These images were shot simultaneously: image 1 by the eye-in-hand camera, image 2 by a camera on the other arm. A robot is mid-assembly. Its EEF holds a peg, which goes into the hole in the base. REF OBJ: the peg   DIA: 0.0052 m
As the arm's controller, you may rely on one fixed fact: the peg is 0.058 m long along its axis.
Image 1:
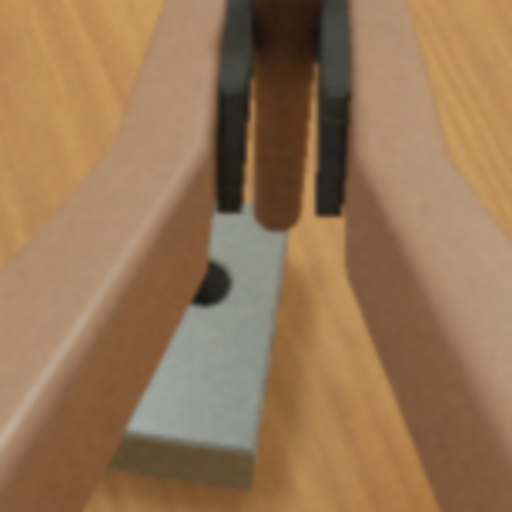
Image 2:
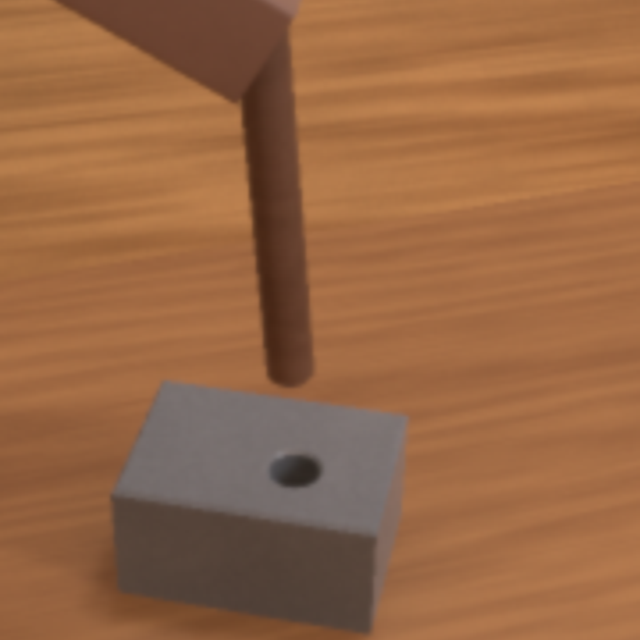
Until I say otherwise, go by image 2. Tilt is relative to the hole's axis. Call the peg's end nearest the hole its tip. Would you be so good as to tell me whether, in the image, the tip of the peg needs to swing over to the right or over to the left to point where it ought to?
It needs to swing 4.5° over to the left.
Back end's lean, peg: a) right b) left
b
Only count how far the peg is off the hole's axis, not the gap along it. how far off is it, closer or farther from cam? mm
closer, 7.6 mm
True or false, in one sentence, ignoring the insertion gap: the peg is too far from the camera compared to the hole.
False, it is not too far from the camera.
